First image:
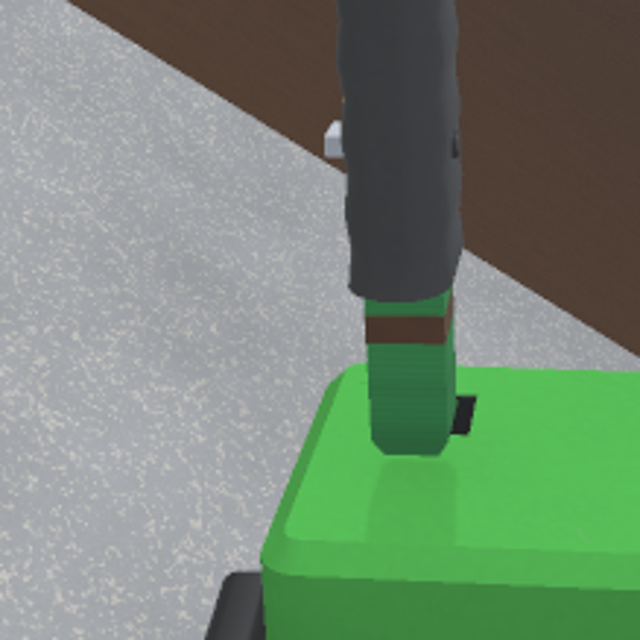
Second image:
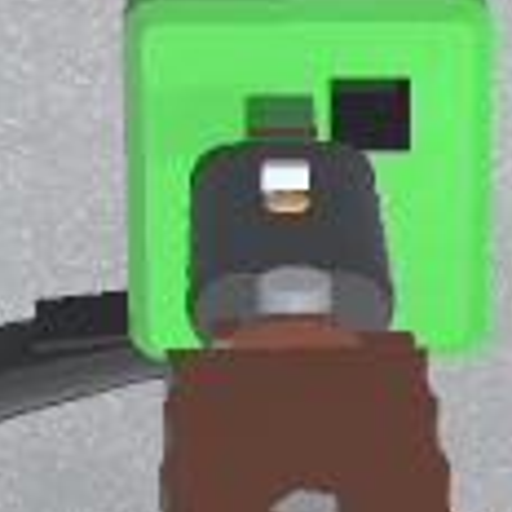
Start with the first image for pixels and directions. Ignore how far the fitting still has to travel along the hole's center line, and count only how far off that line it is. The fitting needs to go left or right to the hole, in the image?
Right

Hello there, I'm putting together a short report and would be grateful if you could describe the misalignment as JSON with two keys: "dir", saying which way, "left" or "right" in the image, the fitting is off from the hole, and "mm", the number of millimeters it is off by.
{"dir": "left", "mm": 1}

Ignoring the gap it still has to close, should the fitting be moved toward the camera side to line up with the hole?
No
